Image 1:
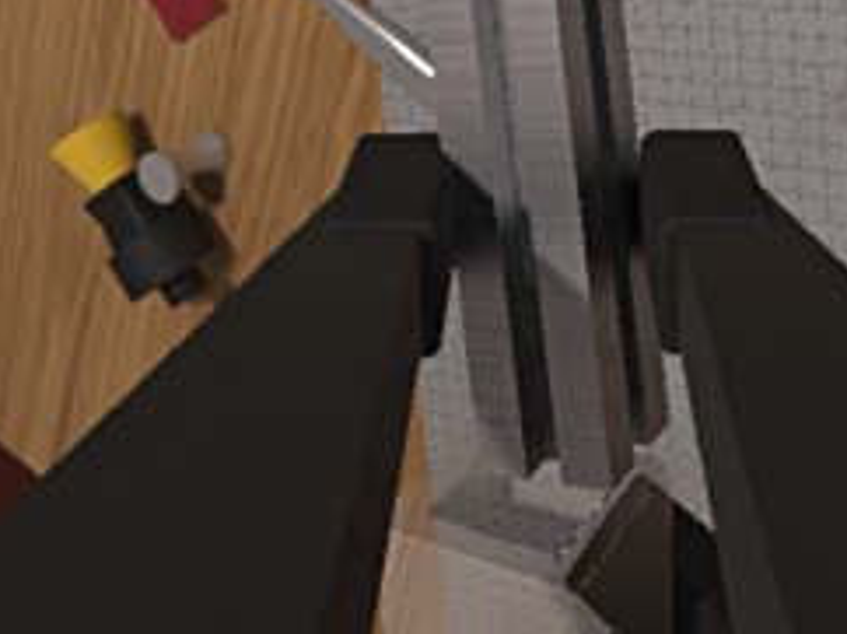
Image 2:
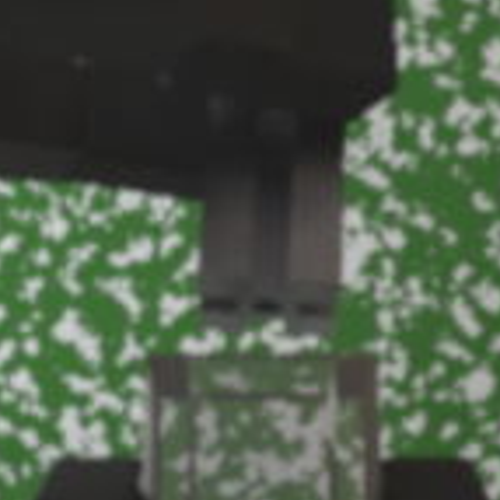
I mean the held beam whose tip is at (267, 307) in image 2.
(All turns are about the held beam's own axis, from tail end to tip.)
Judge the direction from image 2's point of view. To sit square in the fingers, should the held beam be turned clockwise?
Yes
